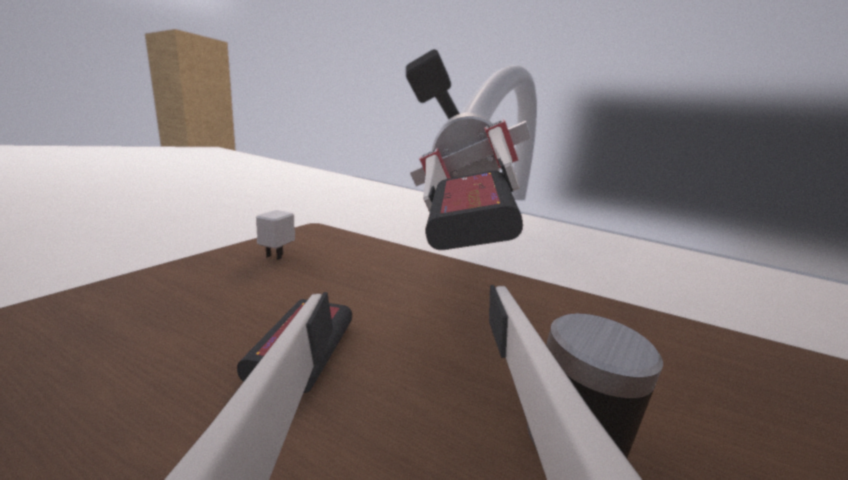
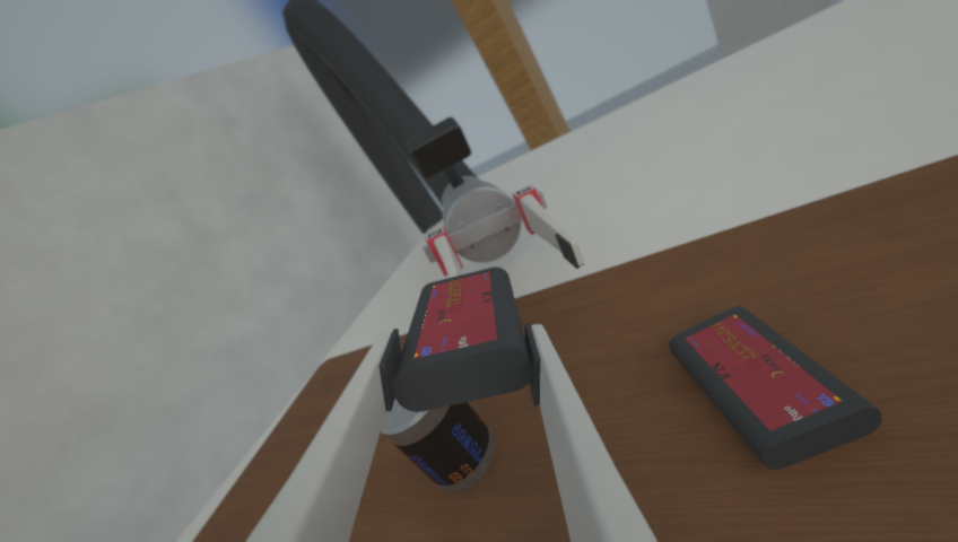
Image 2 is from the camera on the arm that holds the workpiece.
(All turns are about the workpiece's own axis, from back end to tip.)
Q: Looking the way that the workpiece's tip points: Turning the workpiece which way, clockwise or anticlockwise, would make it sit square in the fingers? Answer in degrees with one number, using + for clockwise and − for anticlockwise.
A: +12
